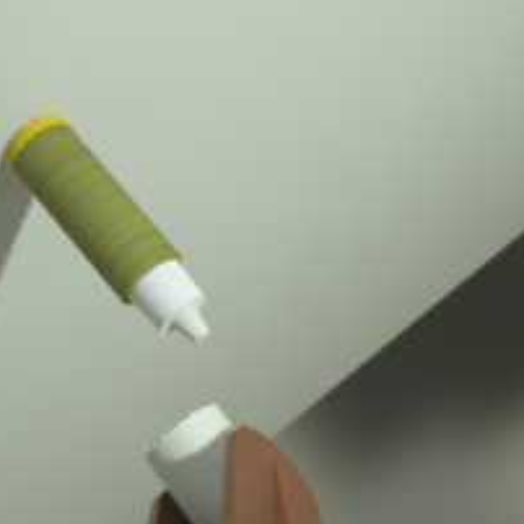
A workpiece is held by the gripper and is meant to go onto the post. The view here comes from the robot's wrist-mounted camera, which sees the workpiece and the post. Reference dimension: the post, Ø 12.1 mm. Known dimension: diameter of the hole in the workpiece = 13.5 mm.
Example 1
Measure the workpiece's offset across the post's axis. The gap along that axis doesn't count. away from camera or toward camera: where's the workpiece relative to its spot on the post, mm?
away from camera, 3 mm
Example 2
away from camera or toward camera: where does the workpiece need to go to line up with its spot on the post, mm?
toward camera, 3 mm
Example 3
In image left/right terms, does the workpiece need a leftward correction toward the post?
No
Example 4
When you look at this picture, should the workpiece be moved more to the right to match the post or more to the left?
right
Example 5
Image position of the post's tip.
(202, 338)
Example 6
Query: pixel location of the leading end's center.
(180, 431)
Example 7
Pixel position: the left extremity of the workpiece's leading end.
(145, 458)
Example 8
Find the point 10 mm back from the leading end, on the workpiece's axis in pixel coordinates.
(211, 473)
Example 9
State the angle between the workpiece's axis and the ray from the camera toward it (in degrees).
79 degrees
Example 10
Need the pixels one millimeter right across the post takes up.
5.2
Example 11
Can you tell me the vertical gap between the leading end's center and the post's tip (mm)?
10 mm
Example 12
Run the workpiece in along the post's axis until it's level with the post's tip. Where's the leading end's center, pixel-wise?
(147, 390)
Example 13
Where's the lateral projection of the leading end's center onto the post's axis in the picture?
(237, 379)
